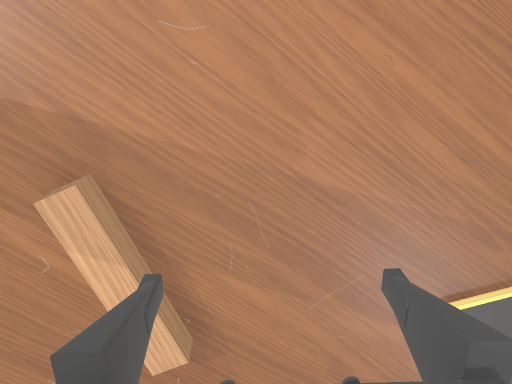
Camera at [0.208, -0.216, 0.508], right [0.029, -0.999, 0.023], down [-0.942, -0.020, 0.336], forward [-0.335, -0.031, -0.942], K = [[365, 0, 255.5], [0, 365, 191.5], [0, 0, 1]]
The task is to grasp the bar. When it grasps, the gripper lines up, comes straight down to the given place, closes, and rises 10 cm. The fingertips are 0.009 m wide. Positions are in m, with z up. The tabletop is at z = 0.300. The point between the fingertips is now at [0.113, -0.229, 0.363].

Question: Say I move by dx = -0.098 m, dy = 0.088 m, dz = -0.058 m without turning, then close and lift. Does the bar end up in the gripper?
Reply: Yes

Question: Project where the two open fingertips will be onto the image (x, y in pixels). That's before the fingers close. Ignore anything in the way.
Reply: [61, 355] and [207, 351]

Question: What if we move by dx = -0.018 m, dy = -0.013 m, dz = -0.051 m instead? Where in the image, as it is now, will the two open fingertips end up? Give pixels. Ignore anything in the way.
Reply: [204, 262] and [369, 258]

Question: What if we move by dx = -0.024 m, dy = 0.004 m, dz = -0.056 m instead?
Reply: [177, 266] and [338, 262]

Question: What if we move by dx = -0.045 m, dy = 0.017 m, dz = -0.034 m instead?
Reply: [150, 317] and [322, 312]

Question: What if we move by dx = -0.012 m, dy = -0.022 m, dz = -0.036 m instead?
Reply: [217, 266] and [395, 262]

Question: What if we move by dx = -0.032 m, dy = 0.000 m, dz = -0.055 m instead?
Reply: [184, 278] and [344, 274]

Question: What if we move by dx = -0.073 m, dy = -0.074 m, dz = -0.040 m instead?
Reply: [300, 347] and [457, 343]

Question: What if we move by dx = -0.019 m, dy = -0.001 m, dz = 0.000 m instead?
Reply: [167, 318] and [378, 313]
